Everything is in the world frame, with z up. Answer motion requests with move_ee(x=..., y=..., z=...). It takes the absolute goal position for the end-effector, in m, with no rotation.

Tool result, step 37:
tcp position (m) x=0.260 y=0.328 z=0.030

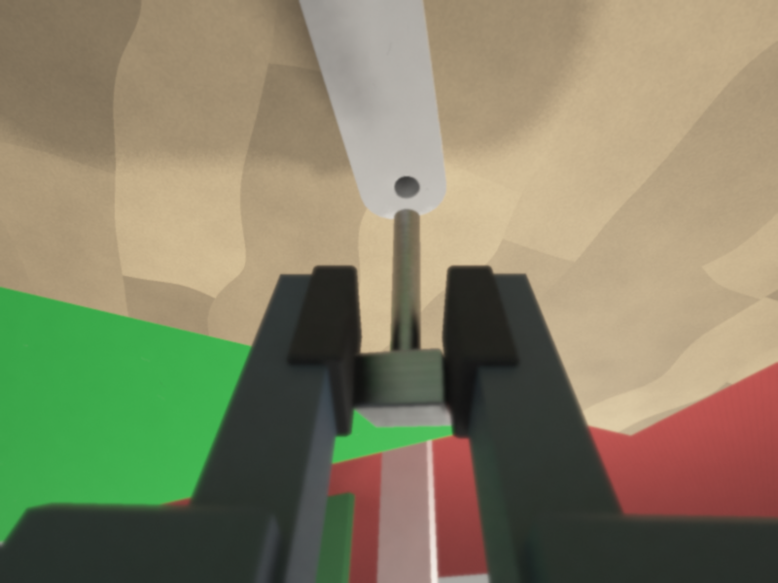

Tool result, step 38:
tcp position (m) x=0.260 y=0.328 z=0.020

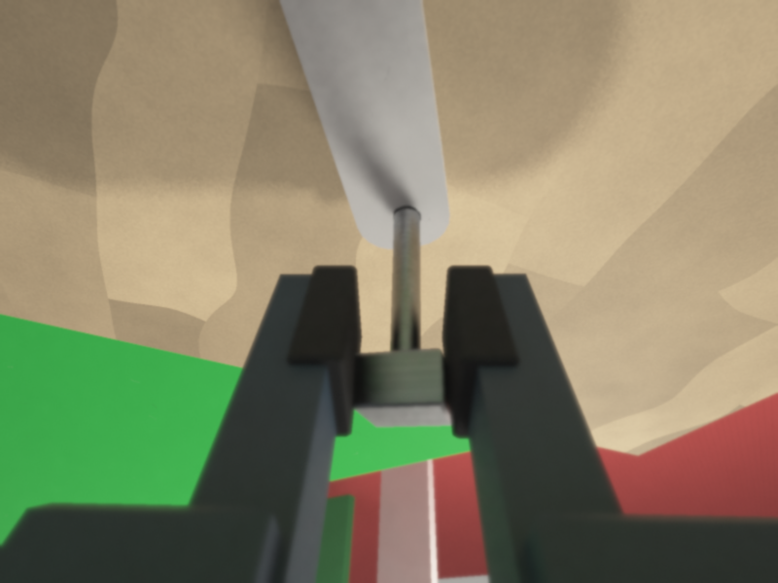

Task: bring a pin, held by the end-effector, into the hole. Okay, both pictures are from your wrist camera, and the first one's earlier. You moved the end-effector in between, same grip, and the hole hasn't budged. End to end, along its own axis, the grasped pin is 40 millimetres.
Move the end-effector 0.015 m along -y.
move_ee(x=0.260, y=0.313, z=0.020)
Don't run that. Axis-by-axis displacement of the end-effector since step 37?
x=0.000 y=0.000 z=-0.010
